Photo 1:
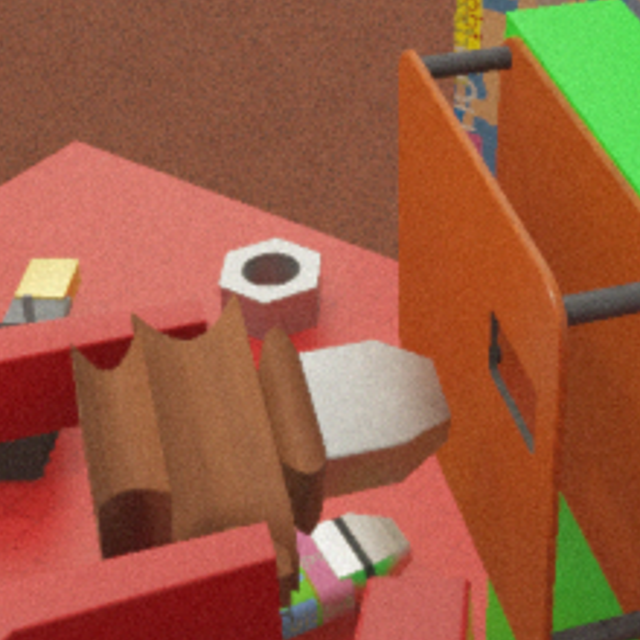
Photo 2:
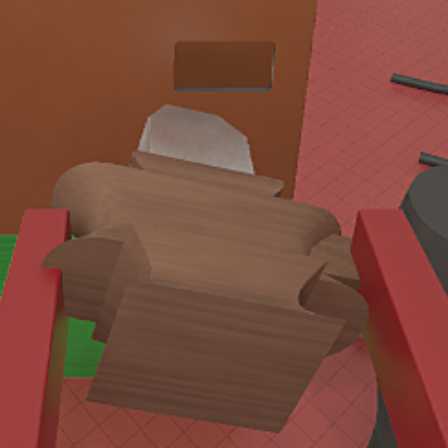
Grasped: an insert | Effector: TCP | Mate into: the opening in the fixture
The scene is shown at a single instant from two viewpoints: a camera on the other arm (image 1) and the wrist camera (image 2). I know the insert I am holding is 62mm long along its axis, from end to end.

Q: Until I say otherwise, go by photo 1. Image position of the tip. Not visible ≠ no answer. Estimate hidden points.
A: (439, 399)
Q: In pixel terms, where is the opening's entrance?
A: (511, 380)
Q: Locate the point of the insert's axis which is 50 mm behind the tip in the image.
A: (159, 456)
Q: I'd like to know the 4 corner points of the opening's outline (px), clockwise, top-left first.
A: (490, 306), (536, 391), (533, 458), (488, 370)
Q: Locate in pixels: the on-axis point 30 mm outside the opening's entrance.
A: (344, 414)
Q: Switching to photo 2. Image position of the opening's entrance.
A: (223, 66)
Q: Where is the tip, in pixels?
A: (187, 122)
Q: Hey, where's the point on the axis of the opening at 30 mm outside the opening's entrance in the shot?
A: (238, 145)
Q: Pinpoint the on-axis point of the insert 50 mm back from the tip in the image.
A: (204, 299)
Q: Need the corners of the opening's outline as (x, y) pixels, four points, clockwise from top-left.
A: (174, 41), (276, 40), (271, 91), (173, 91)
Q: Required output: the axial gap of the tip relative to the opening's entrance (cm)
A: 1.04 cm
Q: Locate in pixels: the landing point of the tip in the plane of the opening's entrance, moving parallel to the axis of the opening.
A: (185, 97)
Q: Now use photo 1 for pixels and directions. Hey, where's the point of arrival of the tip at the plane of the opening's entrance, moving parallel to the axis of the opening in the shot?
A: (493, 388)
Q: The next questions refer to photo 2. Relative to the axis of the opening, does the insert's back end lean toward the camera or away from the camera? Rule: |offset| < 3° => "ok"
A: ok
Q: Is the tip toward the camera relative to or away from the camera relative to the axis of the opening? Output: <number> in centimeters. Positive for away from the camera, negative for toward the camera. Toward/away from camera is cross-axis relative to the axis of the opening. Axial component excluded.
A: 0.77
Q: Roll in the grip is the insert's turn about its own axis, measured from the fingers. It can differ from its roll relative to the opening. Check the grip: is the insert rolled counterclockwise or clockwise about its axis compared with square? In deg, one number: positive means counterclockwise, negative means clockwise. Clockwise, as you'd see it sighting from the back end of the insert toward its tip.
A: -15
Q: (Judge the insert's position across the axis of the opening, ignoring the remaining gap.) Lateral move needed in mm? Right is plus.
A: 10.4 mm
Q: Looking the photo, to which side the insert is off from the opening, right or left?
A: Left
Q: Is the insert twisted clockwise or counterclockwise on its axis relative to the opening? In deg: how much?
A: Clockwise, 15°
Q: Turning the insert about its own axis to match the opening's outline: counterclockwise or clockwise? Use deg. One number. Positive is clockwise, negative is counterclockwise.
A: -15
